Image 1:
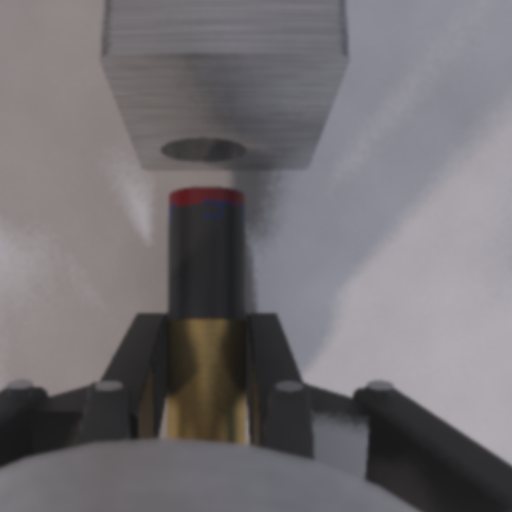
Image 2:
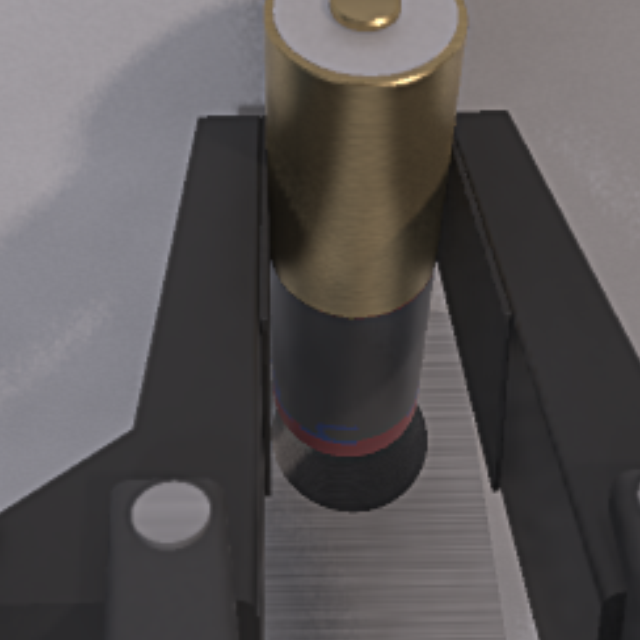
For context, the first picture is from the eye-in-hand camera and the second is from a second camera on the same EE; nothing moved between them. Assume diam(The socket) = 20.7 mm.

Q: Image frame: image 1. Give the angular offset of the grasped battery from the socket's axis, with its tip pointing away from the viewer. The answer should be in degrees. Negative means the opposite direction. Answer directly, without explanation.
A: 0

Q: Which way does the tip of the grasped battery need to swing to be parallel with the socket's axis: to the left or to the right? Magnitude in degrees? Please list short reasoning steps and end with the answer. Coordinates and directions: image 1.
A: Tip at (207, 194)
50 mm back along its center line: (206, 408)
If it were straight, that would be at (206, 408)
The difference has a component of 0.1 px to the right
At about 4.35 px/mm, that's 0.1 / 4.35 = 0.0 mm
Its rear end leans asin(0.0 / 50) = 0° that way
Answer: 0°
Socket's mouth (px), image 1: (203, 150)
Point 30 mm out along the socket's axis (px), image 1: (203, 275)
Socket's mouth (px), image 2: (349, 434)
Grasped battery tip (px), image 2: (345, 388)
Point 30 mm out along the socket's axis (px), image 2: (357, 305)
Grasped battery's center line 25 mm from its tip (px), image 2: (351, 272)
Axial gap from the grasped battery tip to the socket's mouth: 10.7 mm
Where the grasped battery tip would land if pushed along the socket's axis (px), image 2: (342, 430)
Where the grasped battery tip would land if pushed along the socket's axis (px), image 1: (207, 151)
